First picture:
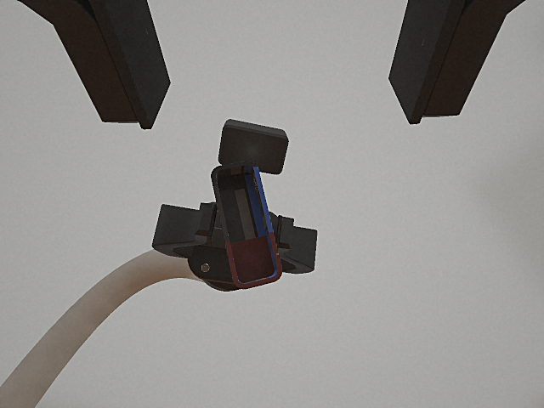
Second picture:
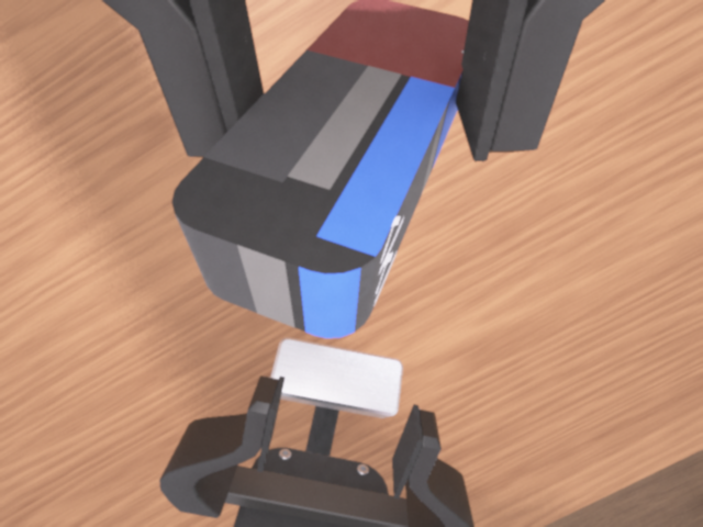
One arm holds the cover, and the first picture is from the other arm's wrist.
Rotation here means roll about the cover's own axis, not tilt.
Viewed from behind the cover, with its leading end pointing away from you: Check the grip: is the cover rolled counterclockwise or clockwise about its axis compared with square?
clockwise
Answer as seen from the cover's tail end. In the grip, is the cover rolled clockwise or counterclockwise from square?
clockwise
